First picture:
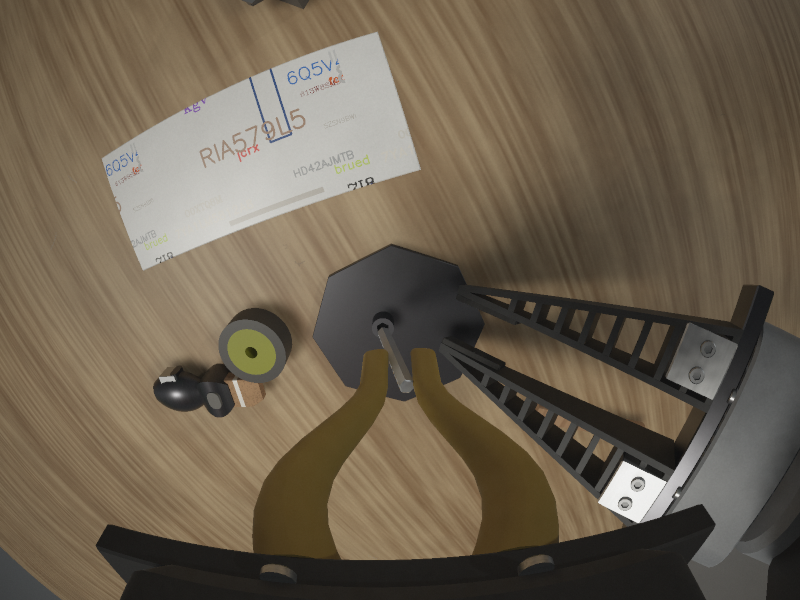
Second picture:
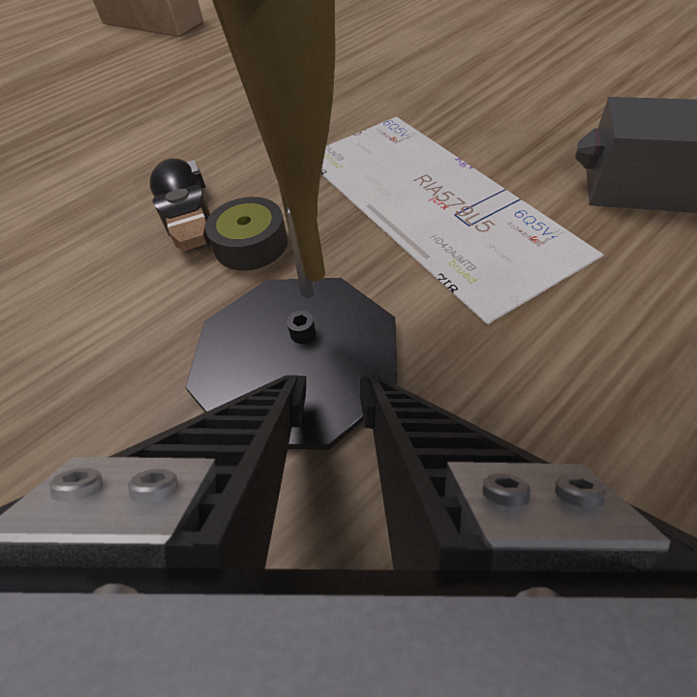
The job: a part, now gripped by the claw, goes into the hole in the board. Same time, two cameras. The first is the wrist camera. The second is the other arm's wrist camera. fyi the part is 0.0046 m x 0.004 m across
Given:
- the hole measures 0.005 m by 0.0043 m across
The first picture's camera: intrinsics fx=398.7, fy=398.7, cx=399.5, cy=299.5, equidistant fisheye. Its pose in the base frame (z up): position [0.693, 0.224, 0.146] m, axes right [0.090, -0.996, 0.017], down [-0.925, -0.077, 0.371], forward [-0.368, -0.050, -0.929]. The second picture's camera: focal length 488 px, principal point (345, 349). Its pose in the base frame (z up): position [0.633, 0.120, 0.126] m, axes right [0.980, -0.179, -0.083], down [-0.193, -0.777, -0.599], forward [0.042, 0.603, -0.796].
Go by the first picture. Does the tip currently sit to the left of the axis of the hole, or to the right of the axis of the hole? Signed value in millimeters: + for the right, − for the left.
0.4

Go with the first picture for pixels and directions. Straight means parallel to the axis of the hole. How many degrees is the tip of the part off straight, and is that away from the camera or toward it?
2°, away from the camera

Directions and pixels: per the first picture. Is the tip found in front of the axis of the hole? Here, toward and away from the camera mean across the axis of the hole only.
Yes

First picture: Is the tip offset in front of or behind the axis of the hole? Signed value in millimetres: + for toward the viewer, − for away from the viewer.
4.2

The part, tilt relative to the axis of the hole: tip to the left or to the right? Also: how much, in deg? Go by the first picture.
Left, 11°

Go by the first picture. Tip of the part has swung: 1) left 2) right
1

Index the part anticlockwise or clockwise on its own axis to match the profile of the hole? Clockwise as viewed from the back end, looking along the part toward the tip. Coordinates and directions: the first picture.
Clockwise

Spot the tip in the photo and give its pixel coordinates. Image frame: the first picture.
(383, 332)

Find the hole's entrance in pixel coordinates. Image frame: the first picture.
(382, 328)

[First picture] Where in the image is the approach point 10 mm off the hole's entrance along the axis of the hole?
(382, 340)

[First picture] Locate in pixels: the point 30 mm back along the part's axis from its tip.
(402, 376)

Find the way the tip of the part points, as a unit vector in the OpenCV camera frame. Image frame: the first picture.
[-0.22, -0.34, 0.91]

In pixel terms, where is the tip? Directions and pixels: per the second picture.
(307, 292)

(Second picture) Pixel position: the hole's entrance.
(299, 320)

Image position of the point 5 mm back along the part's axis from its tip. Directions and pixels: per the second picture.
(306, 282)

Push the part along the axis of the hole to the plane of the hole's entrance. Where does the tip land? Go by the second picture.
(313, 318)

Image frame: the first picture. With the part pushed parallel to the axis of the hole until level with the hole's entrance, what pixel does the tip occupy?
(384, 318)
